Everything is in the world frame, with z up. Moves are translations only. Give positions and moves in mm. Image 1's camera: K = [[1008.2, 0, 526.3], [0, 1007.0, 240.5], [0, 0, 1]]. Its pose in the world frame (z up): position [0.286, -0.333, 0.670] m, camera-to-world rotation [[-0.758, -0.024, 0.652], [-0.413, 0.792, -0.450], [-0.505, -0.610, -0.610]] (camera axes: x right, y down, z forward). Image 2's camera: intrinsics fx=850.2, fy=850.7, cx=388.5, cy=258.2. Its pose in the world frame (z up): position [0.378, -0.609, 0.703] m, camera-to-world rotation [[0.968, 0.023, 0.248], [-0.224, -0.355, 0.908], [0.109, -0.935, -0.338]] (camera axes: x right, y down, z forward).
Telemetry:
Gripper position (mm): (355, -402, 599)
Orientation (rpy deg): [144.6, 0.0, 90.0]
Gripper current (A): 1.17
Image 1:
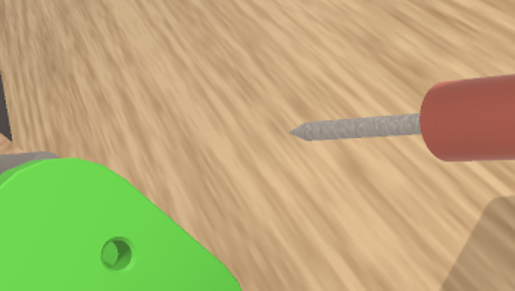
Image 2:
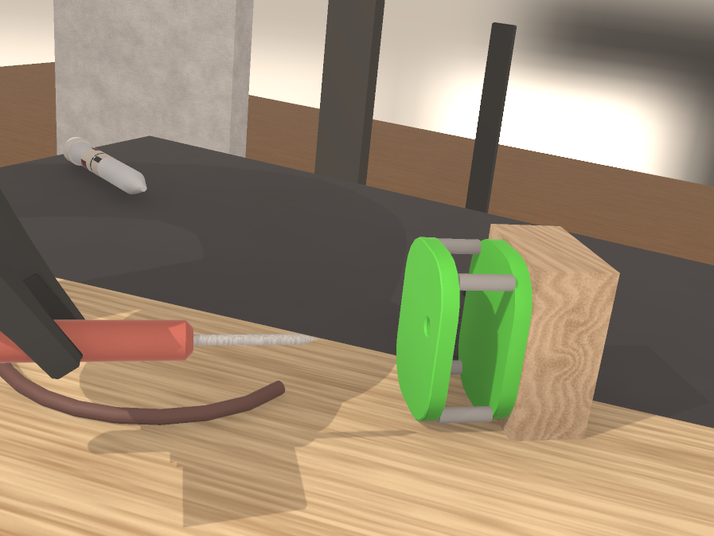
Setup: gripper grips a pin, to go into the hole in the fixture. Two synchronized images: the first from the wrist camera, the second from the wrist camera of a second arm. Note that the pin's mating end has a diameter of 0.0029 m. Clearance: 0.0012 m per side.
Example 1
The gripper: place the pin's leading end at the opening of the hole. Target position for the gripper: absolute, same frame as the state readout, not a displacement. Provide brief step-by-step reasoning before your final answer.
Now at (355, -402, 599)
Move by (38, 21, -6)
x: 355 + 38 = 393
y: -402 + 21 = -381
z: 599 - 6 = 593
=> (393, -381, 593)
